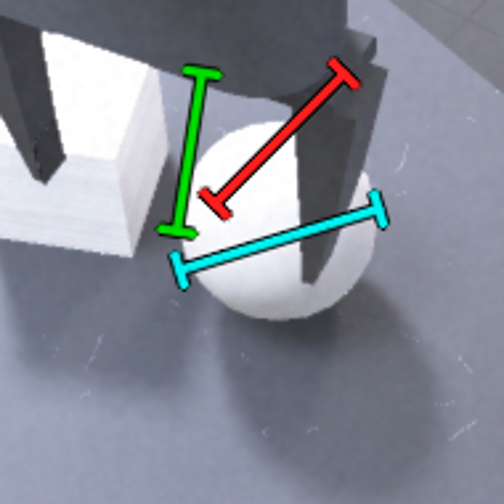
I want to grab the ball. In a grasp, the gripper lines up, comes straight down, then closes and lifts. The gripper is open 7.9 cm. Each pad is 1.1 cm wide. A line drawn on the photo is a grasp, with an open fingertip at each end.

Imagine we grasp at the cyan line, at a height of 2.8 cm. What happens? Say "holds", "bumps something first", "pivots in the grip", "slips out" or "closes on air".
holds
